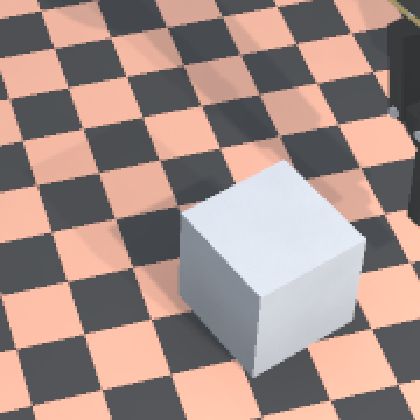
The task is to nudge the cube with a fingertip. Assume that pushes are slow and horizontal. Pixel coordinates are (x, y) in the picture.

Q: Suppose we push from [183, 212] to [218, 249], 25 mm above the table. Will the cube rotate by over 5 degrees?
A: Yes.
